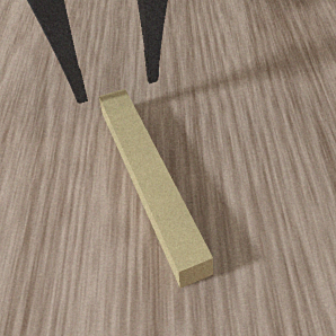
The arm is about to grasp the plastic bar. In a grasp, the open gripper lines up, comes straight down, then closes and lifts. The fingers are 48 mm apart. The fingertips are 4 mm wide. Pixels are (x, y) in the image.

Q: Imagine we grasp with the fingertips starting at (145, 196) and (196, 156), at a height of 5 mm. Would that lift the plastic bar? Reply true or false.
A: false
